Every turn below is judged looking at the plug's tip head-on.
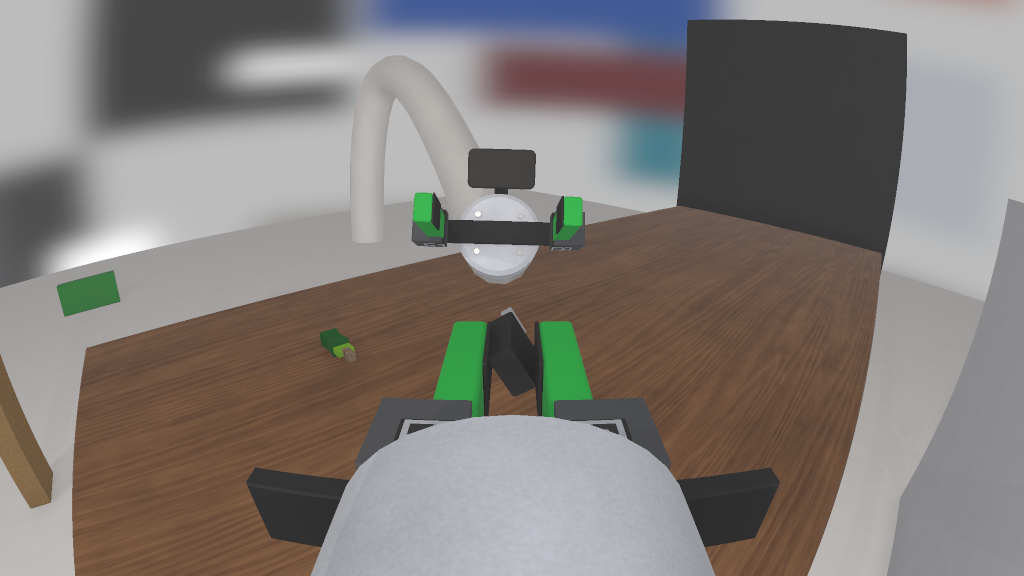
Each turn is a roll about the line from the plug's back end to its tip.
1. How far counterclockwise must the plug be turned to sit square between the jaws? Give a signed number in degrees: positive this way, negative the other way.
30
